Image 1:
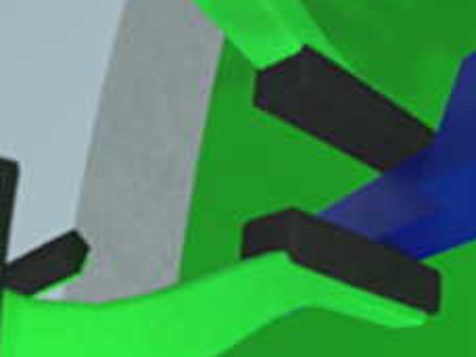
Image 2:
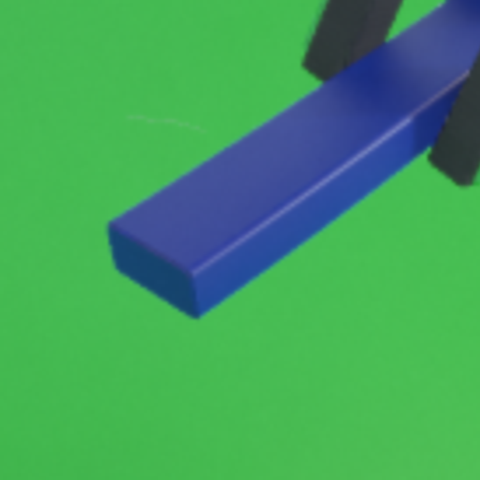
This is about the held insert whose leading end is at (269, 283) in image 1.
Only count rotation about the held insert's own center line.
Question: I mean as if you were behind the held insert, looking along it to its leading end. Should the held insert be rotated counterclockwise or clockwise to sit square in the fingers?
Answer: counterclockwise

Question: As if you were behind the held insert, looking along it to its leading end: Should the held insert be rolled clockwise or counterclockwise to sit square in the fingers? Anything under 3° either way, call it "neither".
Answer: counterclockwise

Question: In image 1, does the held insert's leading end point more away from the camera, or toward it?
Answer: away
